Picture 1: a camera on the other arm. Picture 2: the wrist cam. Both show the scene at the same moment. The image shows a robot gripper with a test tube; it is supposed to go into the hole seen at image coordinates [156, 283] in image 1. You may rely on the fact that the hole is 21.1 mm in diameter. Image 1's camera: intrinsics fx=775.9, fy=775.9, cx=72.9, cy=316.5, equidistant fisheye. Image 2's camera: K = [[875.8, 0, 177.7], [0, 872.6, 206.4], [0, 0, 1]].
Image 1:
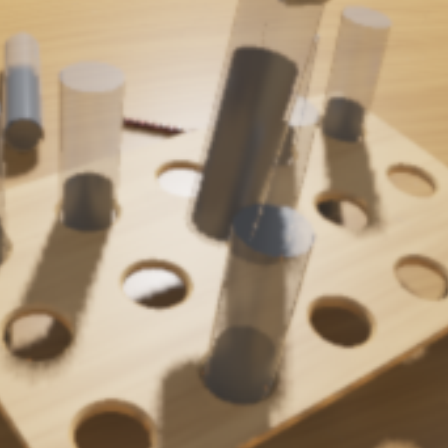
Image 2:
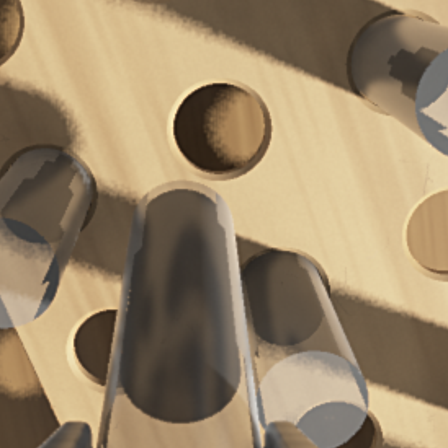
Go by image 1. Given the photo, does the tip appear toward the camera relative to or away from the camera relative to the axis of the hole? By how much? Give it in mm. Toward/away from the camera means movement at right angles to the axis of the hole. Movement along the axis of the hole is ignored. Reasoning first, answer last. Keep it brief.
Tip at (218, 227), hole at (156, 283)
Gap along the axis ≈ 28.1 mm
Pushed straight in, it lands at (206, 297)
Its miss has a component of 6.2 px toward the camera
Scale that way ≈ 2.18 px/mm
Offset = 6.2 / 2.18 = 2.8 mm
=> 2.8 mm toward
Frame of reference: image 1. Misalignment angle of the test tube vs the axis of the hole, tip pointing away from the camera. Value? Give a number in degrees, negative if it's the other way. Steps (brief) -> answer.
If it were straight, the test tube would be seen about 52° from end-on
It's seen about 54° from end-on
Its tail end leans 54 - 52 = 2° away from the camera, so its tip points toward the camera
=> -2
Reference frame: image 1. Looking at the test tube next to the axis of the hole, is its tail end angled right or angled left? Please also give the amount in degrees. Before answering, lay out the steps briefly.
Tip at (218, 227)
50 mm back along its center line: (262, 74)
If it were straight, that would be at (243, 73)
The difference has a component of 19.0 px right
At about 3.98 px/mm, that's 19.0 / 3.98 = 4.8 mm
Its tail end leans asin(4.8 / 50) = 6° that way, so its tip points left
=> 6° right
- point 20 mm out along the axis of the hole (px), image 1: (162, 234)
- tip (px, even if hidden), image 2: (182, 226)
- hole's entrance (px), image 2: (219, 130)
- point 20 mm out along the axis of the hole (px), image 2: (223, 148)
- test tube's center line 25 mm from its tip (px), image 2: (181, 282)
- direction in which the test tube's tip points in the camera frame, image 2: [0.01, -0.37, 0.93]
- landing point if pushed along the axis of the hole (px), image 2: (182, 190)
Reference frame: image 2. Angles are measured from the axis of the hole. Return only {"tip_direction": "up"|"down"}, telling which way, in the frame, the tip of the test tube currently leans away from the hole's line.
{"tip_direction": "up"}
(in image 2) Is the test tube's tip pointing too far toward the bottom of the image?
No
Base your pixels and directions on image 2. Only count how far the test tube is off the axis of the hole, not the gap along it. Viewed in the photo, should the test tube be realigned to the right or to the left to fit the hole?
Right
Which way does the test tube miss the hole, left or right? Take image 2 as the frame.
left
